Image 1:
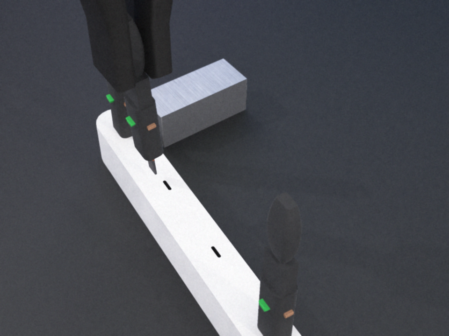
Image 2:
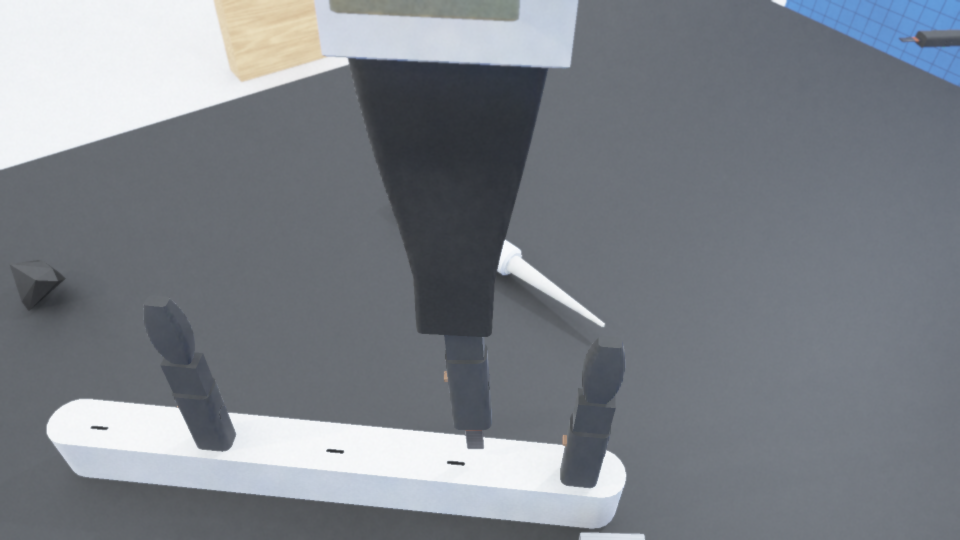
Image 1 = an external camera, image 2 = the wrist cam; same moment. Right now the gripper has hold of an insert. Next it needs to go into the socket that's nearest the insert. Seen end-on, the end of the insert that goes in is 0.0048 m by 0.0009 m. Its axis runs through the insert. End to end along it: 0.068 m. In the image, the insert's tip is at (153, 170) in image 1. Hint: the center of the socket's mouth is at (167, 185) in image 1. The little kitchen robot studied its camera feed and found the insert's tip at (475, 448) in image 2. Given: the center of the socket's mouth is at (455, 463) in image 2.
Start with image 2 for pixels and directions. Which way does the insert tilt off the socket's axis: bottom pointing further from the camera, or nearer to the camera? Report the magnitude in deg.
Nearer, 6 deg
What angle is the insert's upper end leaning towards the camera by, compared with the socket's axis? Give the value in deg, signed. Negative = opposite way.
-6
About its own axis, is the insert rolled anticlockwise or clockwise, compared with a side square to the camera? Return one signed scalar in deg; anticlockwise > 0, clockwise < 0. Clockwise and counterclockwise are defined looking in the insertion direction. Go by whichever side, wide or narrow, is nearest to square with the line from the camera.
-8
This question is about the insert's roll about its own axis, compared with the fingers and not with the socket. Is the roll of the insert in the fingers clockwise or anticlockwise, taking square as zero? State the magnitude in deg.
0 deg
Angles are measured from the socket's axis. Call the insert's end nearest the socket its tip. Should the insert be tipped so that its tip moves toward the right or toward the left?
Its tip should move toward the left.
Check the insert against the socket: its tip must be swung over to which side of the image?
Left
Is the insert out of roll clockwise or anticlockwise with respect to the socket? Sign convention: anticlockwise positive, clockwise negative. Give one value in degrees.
3
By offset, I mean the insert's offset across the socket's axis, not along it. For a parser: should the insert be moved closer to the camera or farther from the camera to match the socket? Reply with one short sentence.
It should be moved closer to the camera.
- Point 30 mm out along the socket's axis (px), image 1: (161, 119)
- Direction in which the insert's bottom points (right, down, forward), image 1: [0.04, 0.60, 0.80]
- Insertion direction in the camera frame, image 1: [0.00, 0.70, 0.71]
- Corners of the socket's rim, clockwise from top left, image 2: (446, 460), (465, 461), (465, 466), (446, 464)
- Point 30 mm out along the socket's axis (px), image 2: (456, 398)
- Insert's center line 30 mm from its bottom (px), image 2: (467, 370)
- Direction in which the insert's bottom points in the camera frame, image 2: [0.05, 0.78, 0.62]
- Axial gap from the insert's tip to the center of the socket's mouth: 0.004 m
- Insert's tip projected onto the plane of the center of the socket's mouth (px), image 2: (475, 456)
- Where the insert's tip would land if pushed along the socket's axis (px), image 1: (153, 178)
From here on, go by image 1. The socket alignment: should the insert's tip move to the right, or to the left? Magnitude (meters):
Right, 0.004 m
